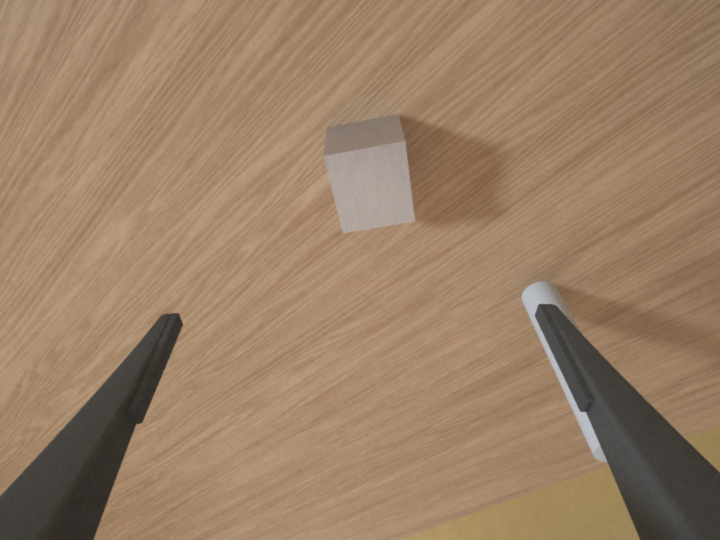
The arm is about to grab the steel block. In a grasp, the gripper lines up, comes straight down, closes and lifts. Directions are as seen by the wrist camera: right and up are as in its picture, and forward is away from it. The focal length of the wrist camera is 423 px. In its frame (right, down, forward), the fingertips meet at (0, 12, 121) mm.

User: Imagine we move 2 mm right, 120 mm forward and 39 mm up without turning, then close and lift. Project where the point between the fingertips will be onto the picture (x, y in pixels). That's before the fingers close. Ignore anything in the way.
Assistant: (363, 222)

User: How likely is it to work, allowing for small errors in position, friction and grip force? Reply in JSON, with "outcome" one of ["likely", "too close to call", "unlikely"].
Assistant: {"outcome": "unlikely"}
